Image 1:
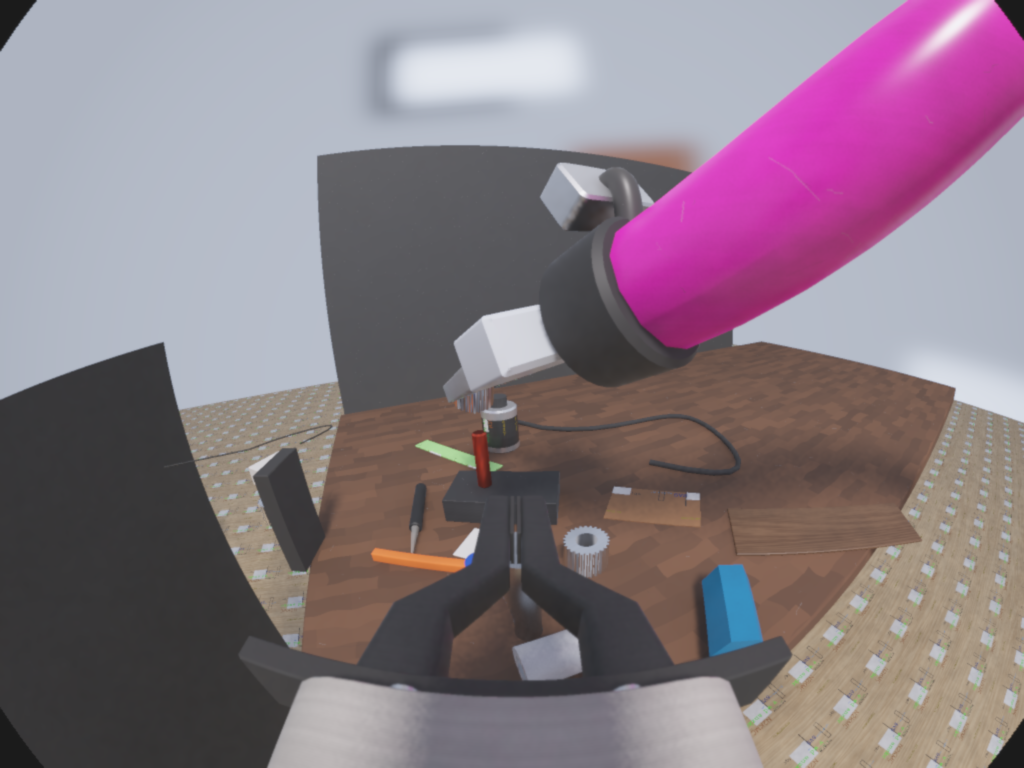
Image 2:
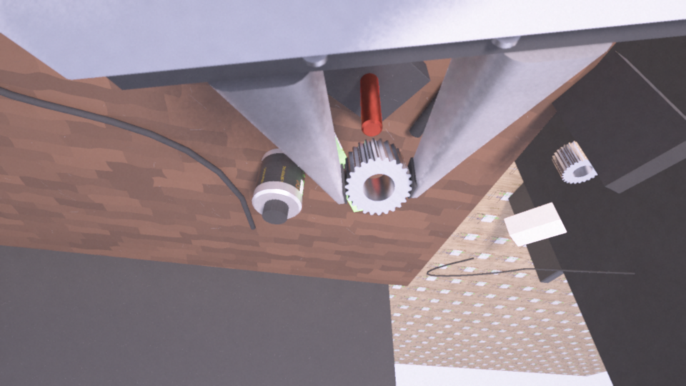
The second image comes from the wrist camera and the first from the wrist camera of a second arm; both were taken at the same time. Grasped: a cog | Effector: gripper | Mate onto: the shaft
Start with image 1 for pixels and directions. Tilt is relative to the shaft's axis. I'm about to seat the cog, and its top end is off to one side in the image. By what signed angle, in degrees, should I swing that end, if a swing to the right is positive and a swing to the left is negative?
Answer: -5°
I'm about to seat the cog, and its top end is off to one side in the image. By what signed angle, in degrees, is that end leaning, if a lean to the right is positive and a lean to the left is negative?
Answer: 5°
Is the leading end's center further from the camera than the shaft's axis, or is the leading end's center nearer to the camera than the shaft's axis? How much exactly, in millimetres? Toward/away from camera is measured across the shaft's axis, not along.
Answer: further, 3 mm
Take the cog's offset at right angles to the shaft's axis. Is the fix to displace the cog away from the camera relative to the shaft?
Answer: No
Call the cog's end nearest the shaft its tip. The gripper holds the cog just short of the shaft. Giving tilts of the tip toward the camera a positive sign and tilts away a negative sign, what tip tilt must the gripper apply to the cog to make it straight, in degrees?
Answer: +18°
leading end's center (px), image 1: (473, 401)
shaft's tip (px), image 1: (478, 432)
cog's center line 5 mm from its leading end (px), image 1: (473, 396)
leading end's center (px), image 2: (373, 165)
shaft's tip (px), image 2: (372, 129)
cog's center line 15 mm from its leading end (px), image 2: (376, 179)
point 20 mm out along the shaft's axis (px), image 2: (373, 152)
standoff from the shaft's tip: 28 mm
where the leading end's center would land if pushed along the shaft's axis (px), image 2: (371, 133)
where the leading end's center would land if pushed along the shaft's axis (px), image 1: (477, 431)
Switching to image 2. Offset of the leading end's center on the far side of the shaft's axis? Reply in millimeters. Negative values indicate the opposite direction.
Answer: 3
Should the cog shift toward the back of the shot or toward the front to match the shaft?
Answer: Toward the front
